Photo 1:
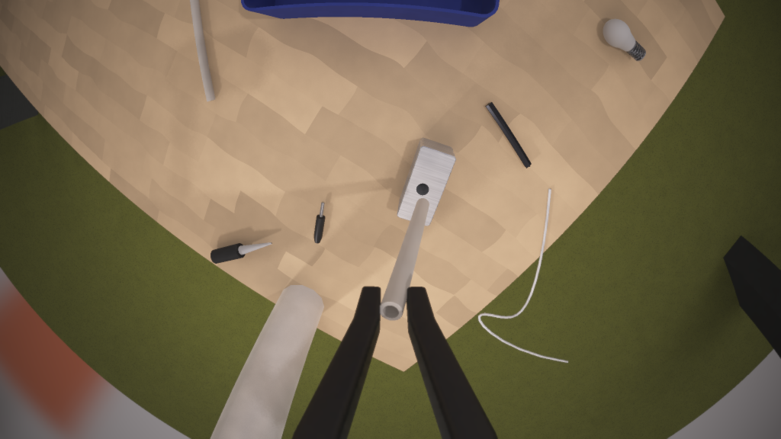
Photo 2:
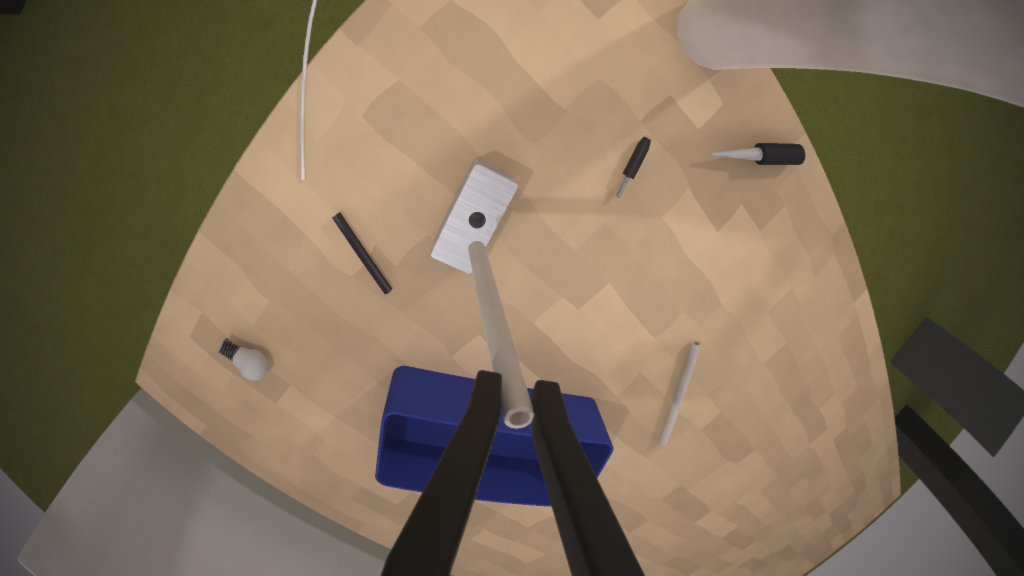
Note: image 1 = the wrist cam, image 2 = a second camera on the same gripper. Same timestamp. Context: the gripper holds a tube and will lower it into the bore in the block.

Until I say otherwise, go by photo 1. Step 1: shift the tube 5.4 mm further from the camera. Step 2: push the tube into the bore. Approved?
No. Tilt the tube's rear end 6 deg to the right and 5 deg further from the camera, pivoting on its tip. Then make that move, and push it straight in.
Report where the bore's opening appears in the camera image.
(422, 189)
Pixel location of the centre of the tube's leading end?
(422, 204)
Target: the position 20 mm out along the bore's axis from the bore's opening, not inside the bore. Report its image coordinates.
(422, 198)
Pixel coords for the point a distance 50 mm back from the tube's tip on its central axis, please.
(415, 230)
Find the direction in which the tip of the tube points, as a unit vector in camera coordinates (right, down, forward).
[0.19, -0.38, 0.91]
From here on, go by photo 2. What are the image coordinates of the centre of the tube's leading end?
(476, 248)
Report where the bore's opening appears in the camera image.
(477, 220)
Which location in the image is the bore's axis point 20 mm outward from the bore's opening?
(477, 228)
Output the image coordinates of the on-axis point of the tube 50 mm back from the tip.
(487, 292)
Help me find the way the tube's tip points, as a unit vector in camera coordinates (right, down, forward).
[-0.17, -0.49, 0.85]
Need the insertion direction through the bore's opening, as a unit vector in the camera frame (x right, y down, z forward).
[-0.09, -0.41, 0.91]
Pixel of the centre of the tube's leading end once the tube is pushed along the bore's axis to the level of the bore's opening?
(475, 227)
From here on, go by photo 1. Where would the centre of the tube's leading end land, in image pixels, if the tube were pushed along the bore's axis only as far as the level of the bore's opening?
(422, 183)
